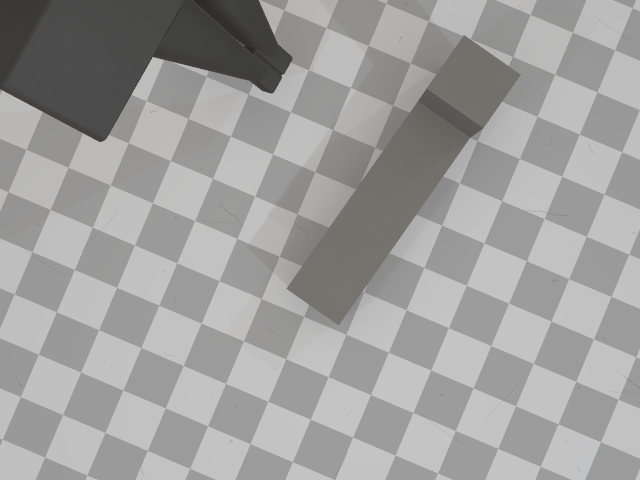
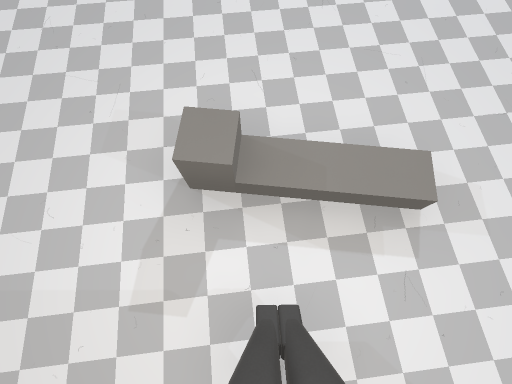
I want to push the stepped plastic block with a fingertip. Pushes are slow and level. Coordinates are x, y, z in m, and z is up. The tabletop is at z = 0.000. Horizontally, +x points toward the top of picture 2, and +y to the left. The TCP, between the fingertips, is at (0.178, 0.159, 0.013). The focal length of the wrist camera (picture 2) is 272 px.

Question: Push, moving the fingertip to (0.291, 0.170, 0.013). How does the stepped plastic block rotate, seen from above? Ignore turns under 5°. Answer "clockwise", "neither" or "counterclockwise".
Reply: clockwise

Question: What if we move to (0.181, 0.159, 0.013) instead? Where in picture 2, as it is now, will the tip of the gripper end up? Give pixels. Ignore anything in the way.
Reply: (277, 304)

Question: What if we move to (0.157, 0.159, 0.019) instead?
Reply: (280, 373)
